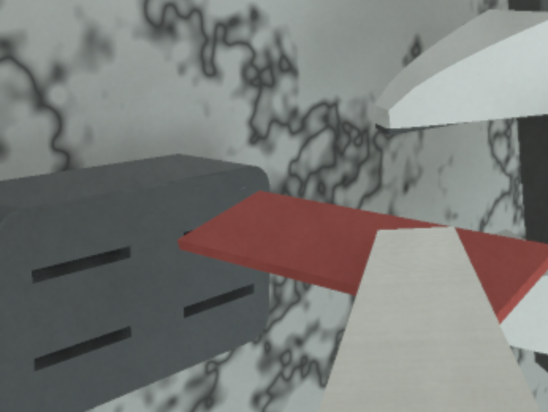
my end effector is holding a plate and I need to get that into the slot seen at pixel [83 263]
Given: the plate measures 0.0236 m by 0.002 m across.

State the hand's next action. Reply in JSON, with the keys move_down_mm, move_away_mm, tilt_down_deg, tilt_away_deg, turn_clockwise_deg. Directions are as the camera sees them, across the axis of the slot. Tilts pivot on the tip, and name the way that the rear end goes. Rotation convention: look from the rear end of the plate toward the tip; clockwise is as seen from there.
{"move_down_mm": 16.1, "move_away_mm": -8.0, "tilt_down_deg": 0, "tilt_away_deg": 0, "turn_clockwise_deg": 15}

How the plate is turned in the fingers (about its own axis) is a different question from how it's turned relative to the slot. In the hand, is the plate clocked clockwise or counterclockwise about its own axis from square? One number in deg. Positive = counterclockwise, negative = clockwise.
7
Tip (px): (220, 218)
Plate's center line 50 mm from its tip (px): (429, 264)
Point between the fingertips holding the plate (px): (417, 256)
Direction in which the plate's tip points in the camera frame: [-0.79, -0.07, 0.61]
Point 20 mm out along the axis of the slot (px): (144, 282)
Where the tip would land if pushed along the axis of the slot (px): (135, 199)
